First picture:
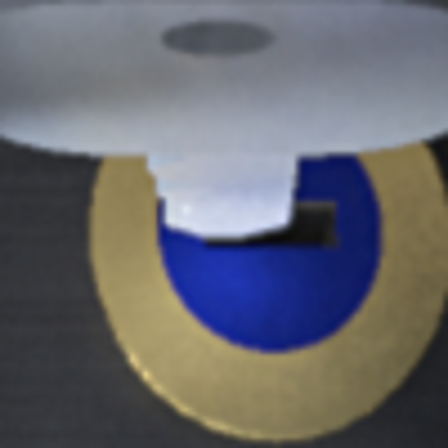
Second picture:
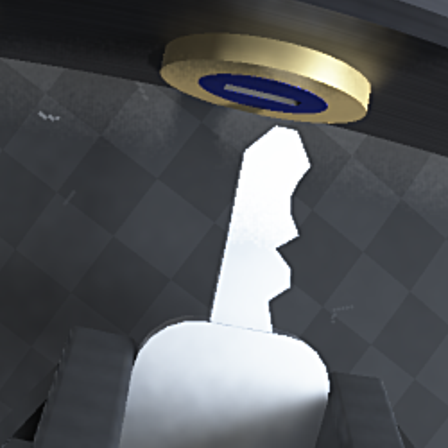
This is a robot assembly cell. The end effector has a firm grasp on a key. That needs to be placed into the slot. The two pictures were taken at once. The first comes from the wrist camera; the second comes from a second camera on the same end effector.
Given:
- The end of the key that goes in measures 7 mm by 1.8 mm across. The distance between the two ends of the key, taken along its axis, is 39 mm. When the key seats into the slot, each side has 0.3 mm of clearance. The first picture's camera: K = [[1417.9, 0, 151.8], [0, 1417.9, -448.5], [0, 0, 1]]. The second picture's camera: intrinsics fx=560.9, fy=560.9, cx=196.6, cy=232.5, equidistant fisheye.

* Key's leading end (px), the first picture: [221, 217]
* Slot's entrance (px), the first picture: [269, 224]
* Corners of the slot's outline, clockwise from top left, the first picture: [202, 201], [334, 201], [337, 248], [203, 248]
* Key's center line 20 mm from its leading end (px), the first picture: [219, 118]
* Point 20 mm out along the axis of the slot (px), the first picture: [280, 132]
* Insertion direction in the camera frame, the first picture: [0.04, 0.59, 0.80]
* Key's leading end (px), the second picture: [284, 130]
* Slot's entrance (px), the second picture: [262, 94]
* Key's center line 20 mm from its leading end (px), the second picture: [243, 330]
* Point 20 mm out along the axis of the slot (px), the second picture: [221, 295]
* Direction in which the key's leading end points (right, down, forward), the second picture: [0.20, -0.98, -0.03]
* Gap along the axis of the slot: 3.0 mm
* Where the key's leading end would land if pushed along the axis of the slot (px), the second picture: [289, 101]
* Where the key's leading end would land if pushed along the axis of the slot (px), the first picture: [221, 228]

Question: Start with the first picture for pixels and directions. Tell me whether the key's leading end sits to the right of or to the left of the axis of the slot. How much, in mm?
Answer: Left, 2.7 mm

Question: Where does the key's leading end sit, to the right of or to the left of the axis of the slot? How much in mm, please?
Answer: Left, 2.7 mm

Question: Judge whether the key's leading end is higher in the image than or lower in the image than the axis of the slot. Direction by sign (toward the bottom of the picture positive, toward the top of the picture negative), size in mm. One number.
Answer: 0.2

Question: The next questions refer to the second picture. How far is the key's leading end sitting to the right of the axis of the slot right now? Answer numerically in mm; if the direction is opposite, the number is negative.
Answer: 2.7

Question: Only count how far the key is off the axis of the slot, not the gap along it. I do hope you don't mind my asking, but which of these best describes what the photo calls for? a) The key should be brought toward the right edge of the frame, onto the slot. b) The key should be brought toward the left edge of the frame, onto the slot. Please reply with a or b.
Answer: b
